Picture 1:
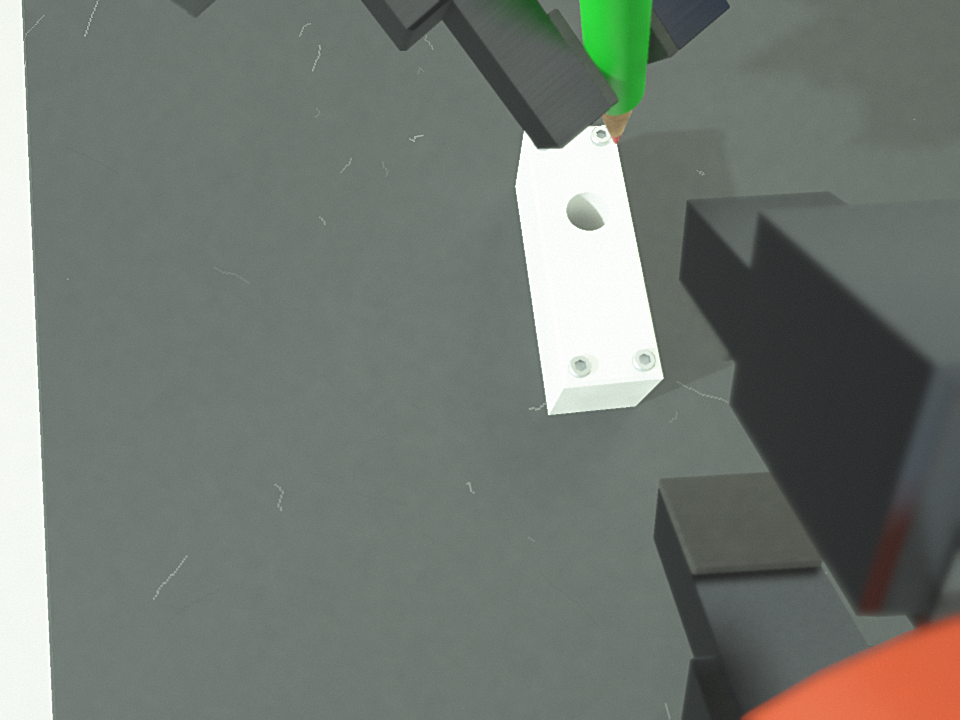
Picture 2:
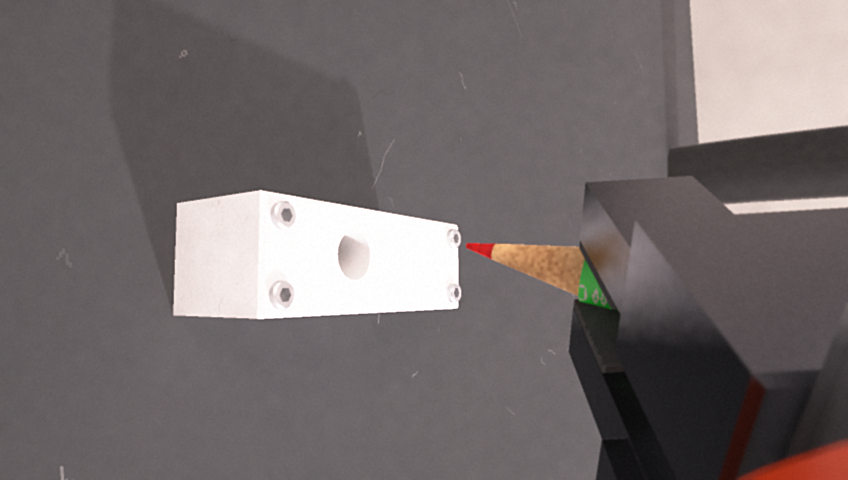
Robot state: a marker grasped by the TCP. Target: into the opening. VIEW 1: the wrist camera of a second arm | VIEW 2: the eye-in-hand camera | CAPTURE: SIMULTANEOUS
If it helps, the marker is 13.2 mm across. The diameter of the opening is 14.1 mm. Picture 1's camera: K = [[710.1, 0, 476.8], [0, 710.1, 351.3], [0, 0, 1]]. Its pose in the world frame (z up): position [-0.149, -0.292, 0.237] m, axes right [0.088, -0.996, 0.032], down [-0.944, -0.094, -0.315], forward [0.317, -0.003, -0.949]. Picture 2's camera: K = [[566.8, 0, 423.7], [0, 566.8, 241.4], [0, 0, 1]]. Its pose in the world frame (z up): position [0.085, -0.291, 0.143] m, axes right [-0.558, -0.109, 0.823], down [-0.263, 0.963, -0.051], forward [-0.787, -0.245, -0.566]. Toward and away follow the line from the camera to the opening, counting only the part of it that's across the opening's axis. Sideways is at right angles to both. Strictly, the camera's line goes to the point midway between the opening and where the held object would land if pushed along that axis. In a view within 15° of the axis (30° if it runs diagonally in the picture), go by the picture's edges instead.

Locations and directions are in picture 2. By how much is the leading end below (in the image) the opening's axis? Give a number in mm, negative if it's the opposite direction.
-1.1

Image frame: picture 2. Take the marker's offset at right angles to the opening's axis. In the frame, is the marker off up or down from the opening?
up

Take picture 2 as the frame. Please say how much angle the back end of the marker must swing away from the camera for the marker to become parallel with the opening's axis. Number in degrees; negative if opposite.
-8

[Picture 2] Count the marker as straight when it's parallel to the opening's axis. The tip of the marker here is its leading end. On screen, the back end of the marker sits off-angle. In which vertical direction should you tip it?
Up

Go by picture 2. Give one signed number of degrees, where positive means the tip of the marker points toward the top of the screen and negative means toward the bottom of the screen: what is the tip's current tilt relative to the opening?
15
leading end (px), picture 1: (615, 141)
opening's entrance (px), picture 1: (587, 211)
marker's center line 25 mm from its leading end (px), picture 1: (615, 97)
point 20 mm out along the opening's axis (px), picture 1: (600, 177)
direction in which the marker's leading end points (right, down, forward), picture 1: [0.19, 0.13, 0.97]
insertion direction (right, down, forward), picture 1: [-0.03, 0.32, 0.95]
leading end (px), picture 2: (466, 245)
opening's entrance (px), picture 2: (354, 255)
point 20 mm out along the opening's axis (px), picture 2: (412, 252)
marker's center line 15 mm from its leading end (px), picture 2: (525, 258)
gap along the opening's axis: 36.9 mm
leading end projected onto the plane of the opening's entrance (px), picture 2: (353, 251)
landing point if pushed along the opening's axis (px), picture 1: (590, 210)

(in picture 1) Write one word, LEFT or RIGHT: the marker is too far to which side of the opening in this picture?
RIGHT
